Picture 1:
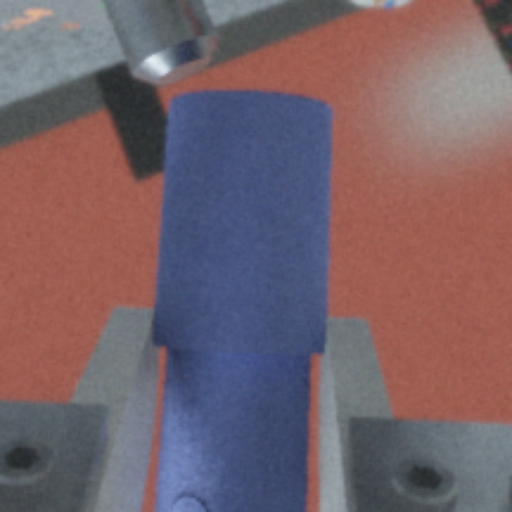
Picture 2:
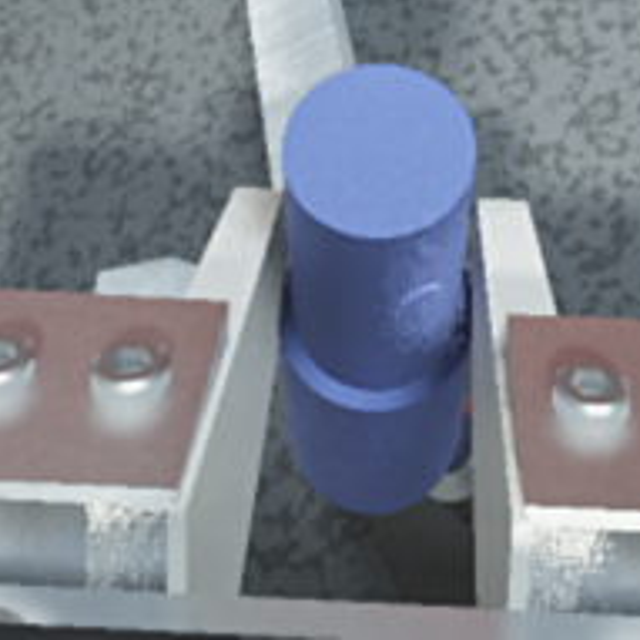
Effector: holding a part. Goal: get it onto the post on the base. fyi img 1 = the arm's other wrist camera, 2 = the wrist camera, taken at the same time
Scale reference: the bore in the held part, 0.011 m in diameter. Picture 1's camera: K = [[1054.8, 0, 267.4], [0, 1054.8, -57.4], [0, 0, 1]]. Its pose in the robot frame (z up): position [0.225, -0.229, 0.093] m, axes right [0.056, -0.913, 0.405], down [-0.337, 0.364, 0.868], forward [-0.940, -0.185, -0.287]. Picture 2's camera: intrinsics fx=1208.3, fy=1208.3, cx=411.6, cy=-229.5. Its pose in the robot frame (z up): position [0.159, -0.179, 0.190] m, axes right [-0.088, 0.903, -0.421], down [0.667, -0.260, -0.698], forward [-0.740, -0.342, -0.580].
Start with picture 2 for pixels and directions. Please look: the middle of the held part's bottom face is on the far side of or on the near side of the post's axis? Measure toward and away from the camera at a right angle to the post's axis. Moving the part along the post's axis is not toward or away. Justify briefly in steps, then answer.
Picture 2: leading end at (374, 418), post at (447, 439)
Picture 1: leading end at (251, 104), post at (182, 71)
Let g be the gap along the axis, d the offset away from picture 2's camera, and s the offset downward in picture 2
s ≈ 3.2 mm
In picture 2 it looks 6.9 mm out along the axis: 0.52 g + 0.86 d - 0.02 s = 6.9
In picture 1 it looks 6.1 mm out along the axis: 0.98 g + 0.14 d - 0.16 s = 6.1
Solving: g = 6.1 mm, d = 4.4 mm
Answer: far side

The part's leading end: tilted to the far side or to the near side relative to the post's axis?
far side

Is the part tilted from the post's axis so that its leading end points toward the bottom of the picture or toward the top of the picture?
down
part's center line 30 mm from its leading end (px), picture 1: (236, 407)
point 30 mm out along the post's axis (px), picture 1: (297, 342)
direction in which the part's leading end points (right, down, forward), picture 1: [0.04, -0.95, 0.32]
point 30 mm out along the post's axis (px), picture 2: (311, 312)
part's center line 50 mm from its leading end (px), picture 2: (378, 147)
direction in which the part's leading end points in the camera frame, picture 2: [-0.03, 0.76, 0.65]
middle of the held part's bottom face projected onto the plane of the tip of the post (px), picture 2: (400, 441)
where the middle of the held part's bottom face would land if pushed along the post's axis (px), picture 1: (228, 53)

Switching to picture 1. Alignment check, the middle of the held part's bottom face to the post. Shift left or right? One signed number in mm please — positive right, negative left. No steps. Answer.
-5.4

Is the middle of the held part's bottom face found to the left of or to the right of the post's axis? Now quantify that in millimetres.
right, 5.4 mm
